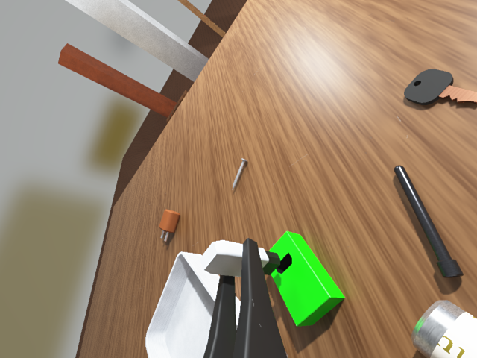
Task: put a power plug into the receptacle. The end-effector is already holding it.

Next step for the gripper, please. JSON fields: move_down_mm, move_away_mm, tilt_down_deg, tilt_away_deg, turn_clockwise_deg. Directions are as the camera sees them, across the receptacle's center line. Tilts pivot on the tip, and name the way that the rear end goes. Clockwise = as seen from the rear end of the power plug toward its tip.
{"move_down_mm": -1.9, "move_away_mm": -0.8, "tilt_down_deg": 0, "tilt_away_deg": 0, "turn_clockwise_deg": 0}

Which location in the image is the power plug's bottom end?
(272, 265)

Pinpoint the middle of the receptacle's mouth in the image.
(284, 264)

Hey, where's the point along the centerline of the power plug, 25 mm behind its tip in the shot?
(246, 261)

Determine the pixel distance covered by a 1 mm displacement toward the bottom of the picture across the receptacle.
1.4

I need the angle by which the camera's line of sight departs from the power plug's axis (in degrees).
42.5

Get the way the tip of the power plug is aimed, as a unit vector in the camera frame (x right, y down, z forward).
[0.77, 0.31, 0.56]

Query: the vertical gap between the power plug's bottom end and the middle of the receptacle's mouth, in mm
11.5

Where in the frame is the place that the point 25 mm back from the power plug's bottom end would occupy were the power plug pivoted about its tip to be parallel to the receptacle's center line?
(246, 261)

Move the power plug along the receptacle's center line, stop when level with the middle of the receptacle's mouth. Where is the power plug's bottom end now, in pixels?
(283, 266)

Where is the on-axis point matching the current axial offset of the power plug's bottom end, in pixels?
(273, 262)

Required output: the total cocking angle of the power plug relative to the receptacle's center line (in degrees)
0.1
